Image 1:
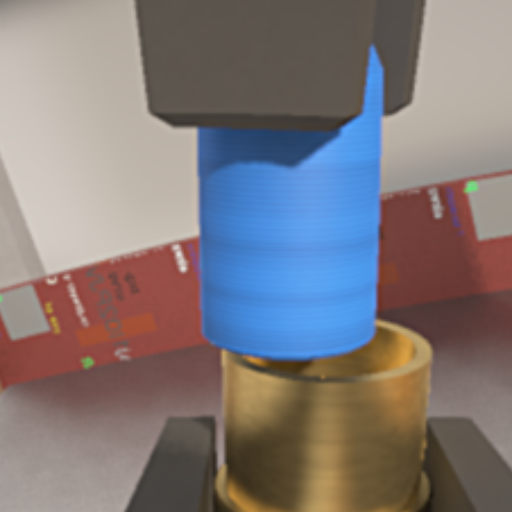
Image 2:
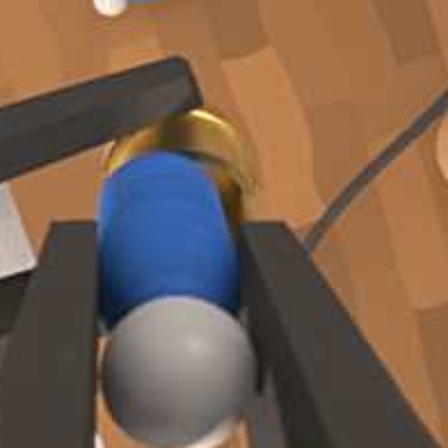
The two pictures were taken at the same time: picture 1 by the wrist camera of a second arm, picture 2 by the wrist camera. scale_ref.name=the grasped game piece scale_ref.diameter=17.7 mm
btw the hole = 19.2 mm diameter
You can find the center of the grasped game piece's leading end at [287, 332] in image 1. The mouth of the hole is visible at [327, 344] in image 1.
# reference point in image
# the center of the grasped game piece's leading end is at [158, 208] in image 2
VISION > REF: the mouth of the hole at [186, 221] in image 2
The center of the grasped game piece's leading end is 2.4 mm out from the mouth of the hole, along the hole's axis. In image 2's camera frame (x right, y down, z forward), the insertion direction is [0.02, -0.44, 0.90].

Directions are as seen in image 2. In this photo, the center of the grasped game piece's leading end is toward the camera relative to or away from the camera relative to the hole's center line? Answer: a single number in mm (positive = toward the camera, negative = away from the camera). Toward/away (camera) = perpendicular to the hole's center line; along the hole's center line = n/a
3.7

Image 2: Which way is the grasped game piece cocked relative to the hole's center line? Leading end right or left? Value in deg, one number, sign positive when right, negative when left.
0

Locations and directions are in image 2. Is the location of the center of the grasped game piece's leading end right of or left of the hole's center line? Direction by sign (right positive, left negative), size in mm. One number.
-3.8
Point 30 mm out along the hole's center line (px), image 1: [332, 60]
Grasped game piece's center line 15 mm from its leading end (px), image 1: [288, 187]
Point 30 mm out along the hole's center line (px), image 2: [204, 318]
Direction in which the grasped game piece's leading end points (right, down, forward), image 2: [0.02, -0.44, 0.90]
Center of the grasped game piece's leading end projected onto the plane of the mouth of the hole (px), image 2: [158, 202]
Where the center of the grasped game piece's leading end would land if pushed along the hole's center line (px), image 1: [287, 354]

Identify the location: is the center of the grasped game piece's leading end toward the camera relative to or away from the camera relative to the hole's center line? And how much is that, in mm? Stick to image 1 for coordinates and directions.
Toward, 3.3 mm

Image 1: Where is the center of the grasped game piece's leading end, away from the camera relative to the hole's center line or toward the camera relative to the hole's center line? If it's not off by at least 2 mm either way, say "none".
Toward
